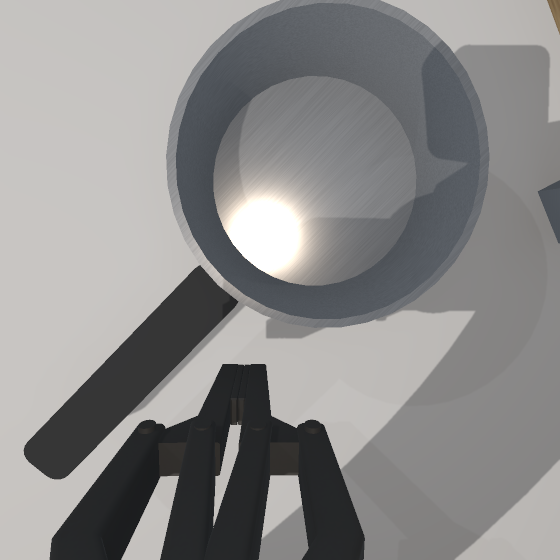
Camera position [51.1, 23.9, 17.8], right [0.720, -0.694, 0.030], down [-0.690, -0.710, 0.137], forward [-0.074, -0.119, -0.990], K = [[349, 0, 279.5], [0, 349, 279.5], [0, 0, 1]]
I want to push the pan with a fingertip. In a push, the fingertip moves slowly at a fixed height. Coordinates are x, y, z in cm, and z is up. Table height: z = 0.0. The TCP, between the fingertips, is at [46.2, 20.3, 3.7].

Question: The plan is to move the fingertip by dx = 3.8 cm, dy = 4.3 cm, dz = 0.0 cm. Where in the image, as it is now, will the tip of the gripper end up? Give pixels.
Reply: [235, 238]

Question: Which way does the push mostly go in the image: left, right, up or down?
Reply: up

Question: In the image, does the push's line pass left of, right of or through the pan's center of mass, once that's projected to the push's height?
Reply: Left of it

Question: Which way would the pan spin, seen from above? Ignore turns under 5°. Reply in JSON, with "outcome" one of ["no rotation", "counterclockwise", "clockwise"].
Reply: {"outcome": "clockwise"}

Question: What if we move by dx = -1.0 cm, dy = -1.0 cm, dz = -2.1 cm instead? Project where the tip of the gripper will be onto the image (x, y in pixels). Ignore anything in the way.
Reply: [247, 384]
